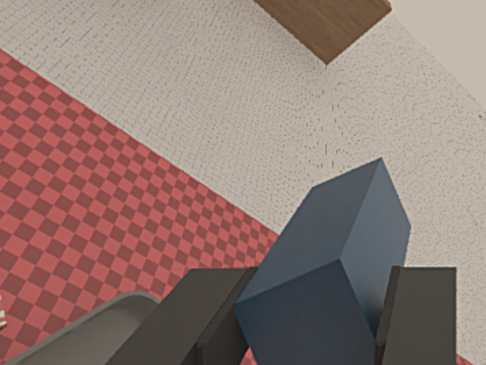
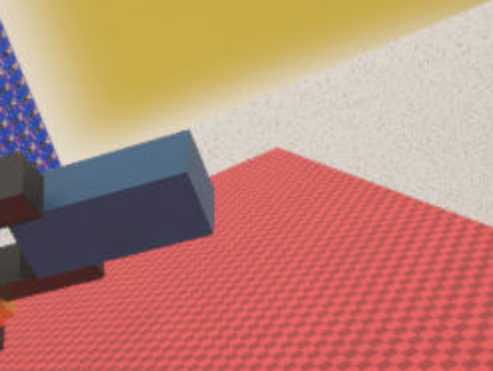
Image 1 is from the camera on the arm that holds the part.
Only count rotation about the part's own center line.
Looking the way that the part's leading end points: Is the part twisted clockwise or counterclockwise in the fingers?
counterclockwise
